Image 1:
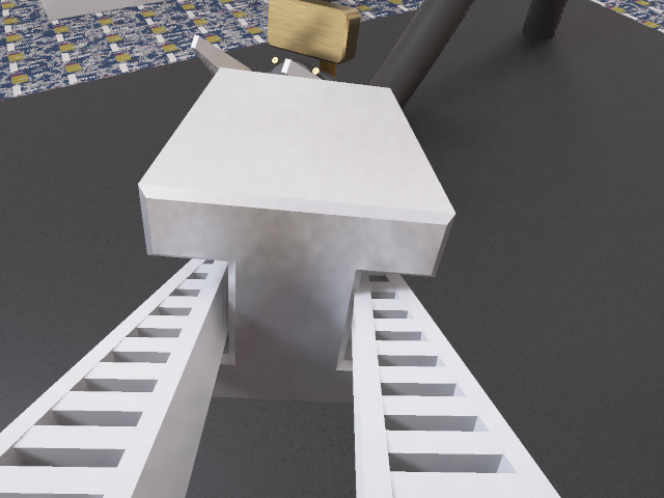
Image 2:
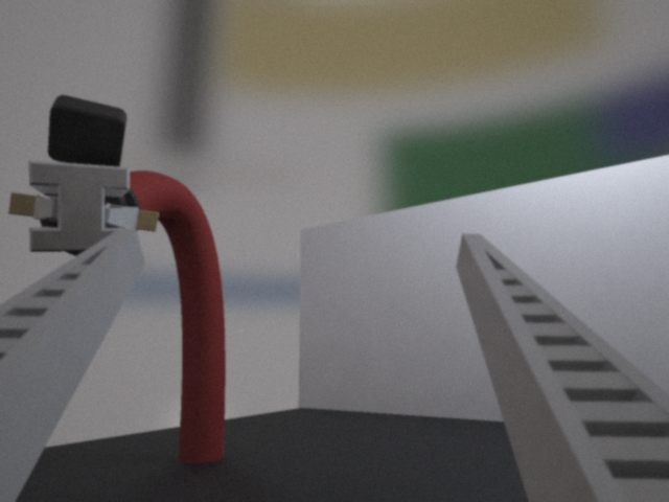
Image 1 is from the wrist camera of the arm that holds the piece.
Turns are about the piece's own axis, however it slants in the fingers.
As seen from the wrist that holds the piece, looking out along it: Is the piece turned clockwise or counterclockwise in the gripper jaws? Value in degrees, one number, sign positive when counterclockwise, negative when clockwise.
-7

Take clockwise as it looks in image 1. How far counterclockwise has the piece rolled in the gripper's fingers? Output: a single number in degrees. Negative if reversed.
-7

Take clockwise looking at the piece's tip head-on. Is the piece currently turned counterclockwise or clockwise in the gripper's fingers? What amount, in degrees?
Counterclockwise, 7°

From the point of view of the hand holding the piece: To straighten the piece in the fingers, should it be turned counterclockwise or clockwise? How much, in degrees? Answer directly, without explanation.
Counterclockwise, 7°
